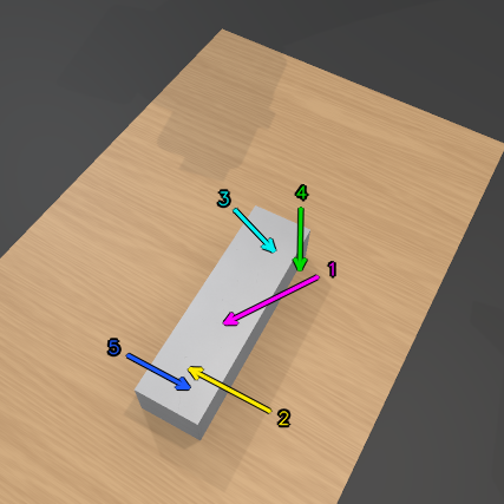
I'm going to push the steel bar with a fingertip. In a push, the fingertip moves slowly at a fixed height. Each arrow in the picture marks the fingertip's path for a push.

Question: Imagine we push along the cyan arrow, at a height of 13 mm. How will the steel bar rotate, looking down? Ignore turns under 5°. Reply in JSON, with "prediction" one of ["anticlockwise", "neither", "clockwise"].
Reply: {"prediction": "clockwise"}
